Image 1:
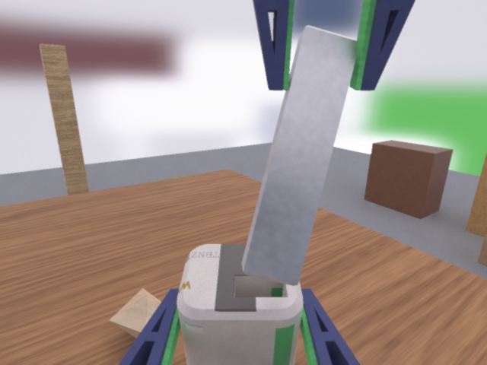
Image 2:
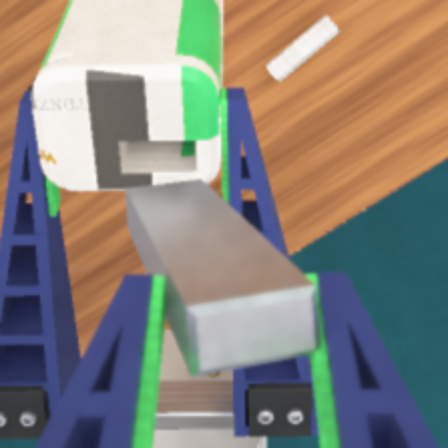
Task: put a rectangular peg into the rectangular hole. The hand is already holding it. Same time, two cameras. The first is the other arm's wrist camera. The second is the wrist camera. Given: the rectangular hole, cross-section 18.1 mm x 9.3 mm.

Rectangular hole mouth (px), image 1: [260, 285]
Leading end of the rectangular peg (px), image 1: [267, 276]
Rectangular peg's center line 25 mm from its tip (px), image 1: [287, 200]
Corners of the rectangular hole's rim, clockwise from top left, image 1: [234, 275], [284, 275], [287, 296], [233, 296]
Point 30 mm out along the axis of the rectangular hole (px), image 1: [262, 216]
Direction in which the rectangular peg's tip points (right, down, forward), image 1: [-0.25, 0.97, 0.01]
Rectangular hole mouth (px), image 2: [158, 157]
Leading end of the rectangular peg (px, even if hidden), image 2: [164, 201]
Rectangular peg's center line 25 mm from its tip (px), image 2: [183, 229]
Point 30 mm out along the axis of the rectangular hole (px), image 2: [145, 252]
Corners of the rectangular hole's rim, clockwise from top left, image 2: [118, 142], [195, 141], [197, 173], [121, 174]
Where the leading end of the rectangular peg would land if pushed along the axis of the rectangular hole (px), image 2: [167, 173]
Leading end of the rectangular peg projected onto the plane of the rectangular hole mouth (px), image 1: [266, 297]
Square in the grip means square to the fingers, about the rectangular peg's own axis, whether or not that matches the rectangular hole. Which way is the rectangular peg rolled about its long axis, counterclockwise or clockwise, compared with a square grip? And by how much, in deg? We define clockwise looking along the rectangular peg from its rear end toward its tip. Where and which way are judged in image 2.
4° counterclockwise
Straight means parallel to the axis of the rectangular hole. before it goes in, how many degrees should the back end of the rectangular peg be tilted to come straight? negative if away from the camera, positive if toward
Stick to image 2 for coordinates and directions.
-31°
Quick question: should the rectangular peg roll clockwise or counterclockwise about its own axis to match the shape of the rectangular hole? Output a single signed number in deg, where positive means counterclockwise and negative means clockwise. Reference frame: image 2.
0
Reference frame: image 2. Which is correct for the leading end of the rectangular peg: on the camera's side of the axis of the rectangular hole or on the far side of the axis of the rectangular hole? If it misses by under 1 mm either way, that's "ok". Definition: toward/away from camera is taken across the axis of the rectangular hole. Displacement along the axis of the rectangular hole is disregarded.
Far side
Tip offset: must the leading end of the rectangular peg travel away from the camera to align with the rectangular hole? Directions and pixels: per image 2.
No
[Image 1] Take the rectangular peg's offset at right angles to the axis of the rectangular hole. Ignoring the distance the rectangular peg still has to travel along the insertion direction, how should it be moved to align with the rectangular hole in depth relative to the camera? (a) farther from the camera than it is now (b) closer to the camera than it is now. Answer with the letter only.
a
